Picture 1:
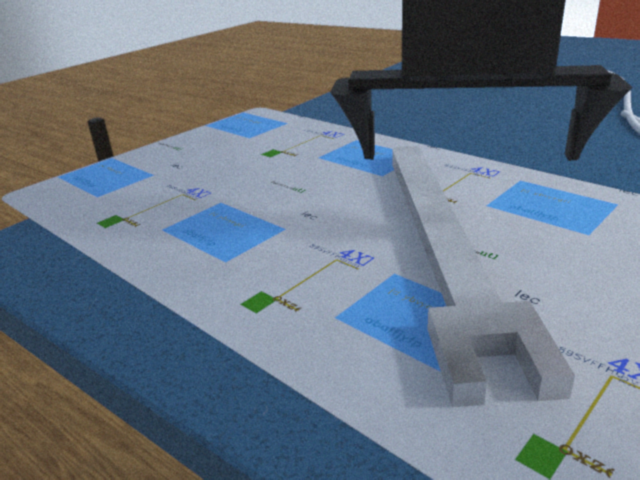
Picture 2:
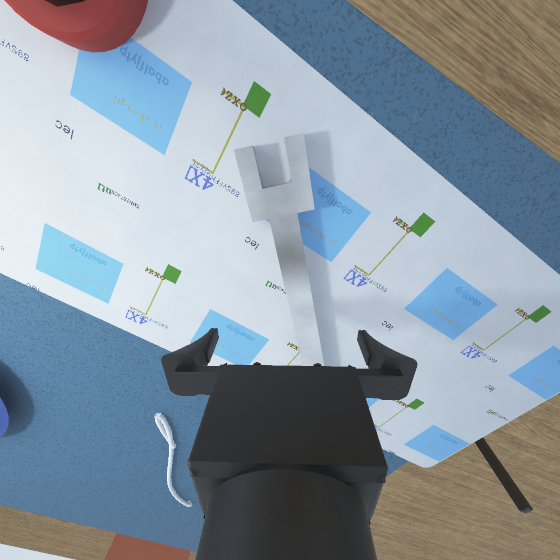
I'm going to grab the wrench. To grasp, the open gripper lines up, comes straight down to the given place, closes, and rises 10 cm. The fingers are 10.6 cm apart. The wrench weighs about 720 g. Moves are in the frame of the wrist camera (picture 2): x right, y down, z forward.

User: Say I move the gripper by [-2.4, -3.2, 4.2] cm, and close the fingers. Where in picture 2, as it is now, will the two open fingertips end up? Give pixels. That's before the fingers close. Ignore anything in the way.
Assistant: [203, 289] and [316, 290]

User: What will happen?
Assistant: It's held firmly, and lifts cleanly.
